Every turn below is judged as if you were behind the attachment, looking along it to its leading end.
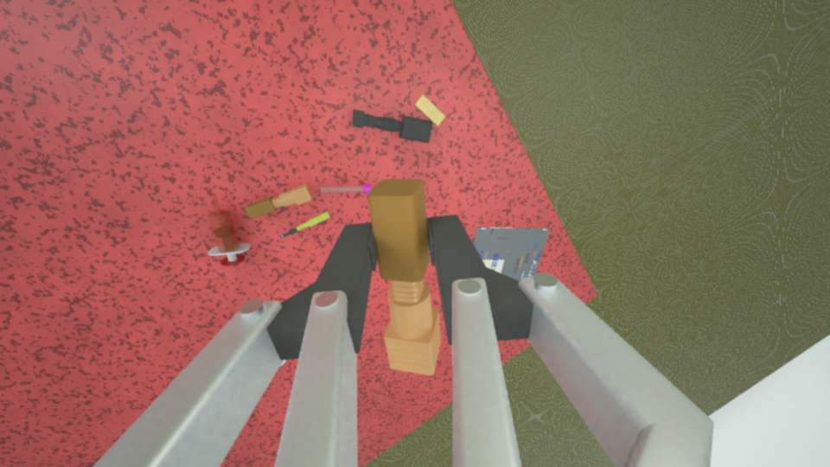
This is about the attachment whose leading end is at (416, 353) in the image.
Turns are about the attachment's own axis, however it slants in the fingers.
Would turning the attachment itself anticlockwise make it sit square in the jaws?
yes
